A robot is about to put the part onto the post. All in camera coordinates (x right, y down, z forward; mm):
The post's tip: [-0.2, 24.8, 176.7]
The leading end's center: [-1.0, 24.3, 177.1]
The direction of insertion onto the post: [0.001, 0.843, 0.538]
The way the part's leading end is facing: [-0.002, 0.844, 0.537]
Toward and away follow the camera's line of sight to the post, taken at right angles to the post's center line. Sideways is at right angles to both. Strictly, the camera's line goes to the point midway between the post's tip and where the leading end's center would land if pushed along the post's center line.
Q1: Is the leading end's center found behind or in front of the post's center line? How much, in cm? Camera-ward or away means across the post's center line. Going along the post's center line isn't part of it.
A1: 0.06 cm behind

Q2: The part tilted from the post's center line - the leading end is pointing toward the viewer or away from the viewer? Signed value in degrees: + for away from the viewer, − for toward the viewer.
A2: 0

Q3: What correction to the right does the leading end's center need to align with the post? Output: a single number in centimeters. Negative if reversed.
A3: 0.09

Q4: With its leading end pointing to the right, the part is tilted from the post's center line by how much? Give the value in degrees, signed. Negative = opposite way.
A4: 0
